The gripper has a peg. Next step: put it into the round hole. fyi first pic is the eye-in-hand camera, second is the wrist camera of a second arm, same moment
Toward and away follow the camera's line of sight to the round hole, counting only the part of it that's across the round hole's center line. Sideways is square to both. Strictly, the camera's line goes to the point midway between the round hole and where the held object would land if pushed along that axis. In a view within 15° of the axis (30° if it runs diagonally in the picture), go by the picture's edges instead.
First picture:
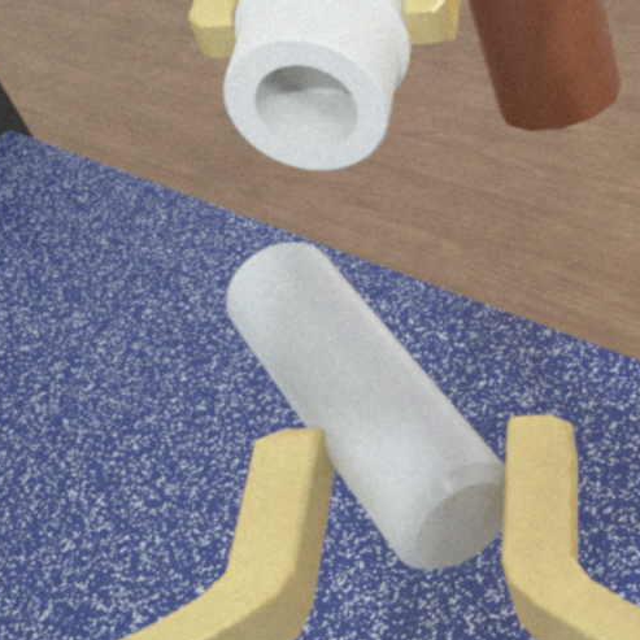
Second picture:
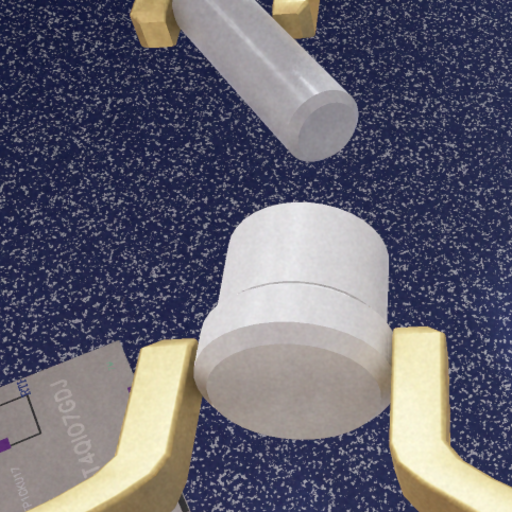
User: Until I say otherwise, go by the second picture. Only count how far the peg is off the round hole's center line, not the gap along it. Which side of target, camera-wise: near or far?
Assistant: Far.
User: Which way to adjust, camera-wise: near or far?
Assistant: Near.
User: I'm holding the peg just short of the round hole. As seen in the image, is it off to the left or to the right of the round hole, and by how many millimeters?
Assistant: To the right, 1 mm
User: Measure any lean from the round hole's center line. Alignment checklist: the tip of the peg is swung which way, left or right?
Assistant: right
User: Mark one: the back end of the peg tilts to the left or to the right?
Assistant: left
